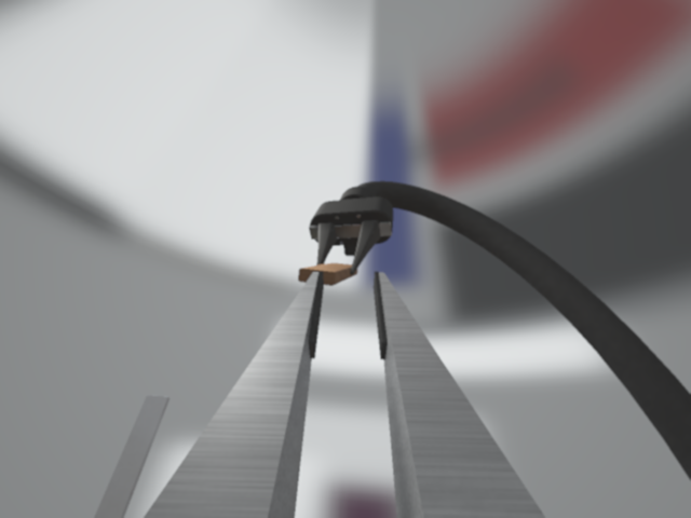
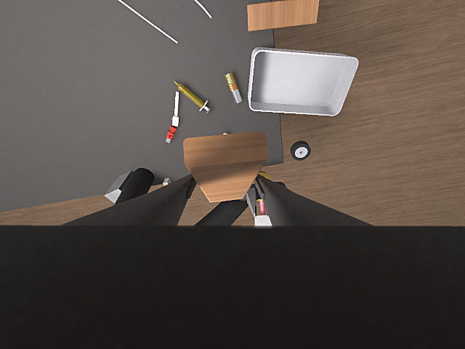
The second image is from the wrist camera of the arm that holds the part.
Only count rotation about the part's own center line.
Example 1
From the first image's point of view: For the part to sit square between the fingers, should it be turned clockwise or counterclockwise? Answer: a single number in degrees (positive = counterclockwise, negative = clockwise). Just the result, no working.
8
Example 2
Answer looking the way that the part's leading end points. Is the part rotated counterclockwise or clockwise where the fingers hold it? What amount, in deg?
counterclockwise, 8°
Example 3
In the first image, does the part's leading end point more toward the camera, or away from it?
toward
